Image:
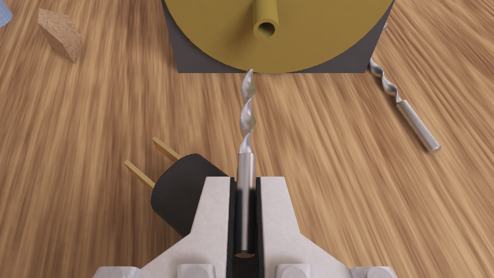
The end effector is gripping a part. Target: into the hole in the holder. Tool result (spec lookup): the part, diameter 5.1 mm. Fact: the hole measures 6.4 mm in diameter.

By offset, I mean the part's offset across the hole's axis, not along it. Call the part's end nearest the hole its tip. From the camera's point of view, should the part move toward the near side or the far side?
Toward the near side.

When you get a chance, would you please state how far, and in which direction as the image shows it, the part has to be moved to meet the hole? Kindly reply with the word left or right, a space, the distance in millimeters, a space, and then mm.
right 6.4 mm

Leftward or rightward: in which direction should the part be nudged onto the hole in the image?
Rightward

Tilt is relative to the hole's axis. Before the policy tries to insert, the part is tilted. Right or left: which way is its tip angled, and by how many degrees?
Right, 1.6 degrees

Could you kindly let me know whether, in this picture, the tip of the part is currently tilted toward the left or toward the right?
The tip is tilted toward the right.
